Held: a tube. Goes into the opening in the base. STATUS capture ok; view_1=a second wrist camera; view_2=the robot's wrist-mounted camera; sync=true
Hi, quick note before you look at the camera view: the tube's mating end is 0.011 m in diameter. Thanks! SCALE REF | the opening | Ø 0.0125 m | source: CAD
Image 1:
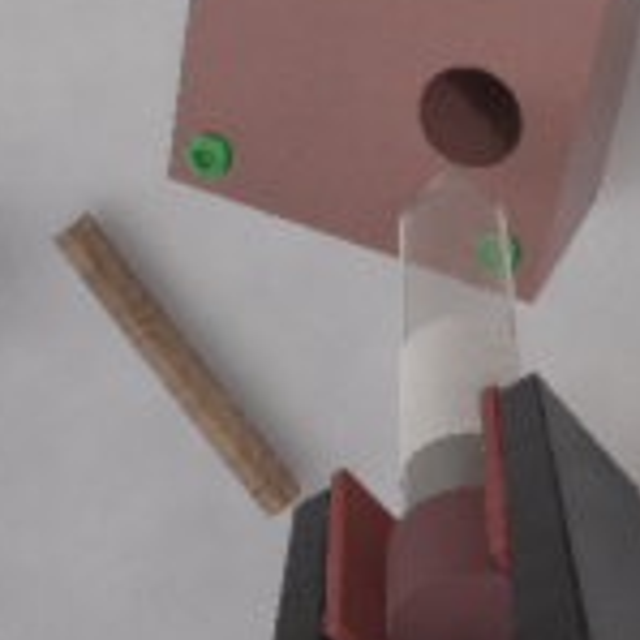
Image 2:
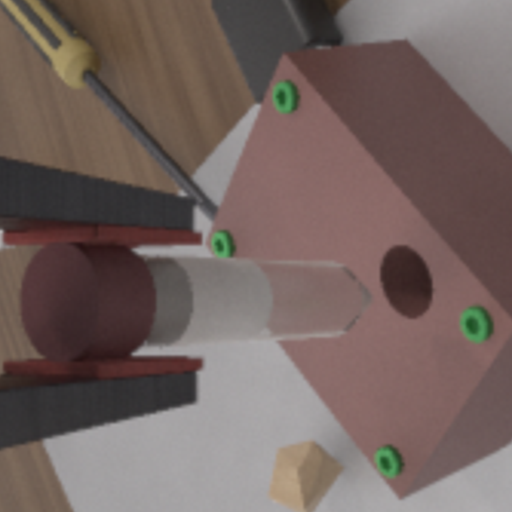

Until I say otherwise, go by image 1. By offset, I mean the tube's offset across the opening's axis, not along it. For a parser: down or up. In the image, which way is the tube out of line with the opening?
down

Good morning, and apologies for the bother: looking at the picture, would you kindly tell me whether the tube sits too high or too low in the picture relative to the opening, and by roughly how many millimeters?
Too low, by 2.4 mm

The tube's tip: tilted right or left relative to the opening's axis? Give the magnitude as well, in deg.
20° left

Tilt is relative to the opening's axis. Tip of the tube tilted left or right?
Left

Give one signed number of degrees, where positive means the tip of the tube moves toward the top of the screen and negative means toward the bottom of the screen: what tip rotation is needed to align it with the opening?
-7

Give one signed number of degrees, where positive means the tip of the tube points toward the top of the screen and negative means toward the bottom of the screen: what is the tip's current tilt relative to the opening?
7
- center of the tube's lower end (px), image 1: (450, 180)
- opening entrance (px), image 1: (470, 117)
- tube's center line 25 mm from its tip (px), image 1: (458, 317)
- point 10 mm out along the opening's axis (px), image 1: (440, 151)
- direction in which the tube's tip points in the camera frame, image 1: [-0.05, -0.50, 0.87]
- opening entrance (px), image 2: (406, 281)
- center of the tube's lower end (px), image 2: (365, 299)
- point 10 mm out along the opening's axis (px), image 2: (361, 296)
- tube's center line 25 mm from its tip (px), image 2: (271, 300)
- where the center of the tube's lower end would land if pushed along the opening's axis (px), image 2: (418, 281)
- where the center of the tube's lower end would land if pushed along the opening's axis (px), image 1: (484, 139)

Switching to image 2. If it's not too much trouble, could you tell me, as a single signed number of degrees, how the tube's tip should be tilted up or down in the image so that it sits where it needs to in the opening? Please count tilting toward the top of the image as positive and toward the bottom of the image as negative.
+9°

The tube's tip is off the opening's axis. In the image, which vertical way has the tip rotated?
Down

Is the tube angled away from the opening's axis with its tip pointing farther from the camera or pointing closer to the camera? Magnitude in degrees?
20° farther
